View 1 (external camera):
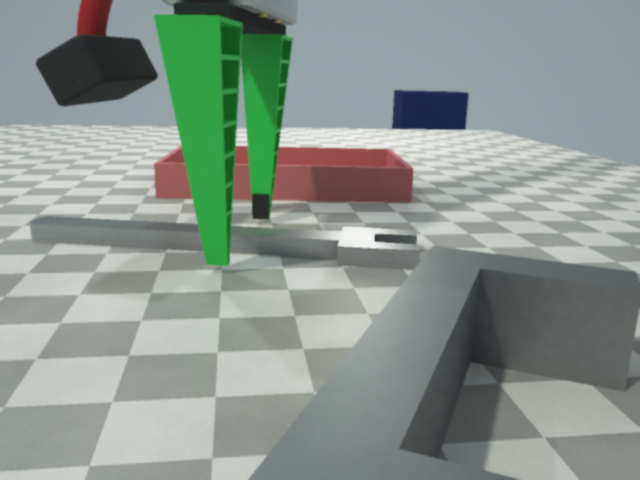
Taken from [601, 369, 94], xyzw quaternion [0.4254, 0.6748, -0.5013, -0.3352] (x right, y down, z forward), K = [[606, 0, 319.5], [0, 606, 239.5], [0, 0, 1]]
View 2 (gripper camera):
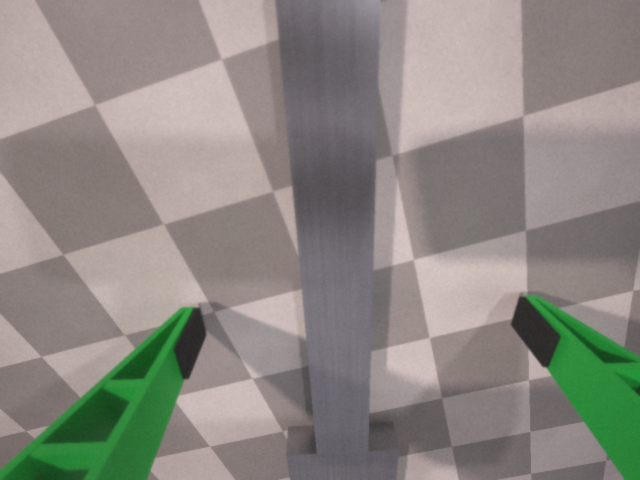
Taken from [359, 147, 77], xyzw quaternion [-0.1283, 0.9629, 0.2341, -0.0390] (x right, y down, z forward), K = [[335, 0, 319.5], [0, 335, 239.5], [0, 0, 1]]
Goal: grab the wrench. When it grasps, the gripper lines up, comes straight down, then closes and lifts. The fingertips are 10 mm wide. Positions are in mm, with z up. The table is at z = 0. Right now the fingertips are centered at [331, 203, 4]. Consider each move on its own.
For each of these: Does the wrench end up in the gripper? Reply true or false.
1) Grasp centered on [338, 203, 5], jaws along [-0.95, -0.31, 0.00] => true
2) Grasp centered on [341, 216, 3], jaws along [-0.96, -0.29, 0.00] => true
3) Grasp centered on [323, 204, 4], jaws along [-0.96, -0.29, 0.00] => true
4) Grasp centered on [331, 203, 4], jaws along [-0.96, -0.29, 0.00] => true
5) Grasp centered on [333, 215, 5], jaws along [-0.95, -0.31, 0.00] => true
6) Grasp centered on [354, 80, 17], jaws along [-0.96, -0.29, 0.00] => false
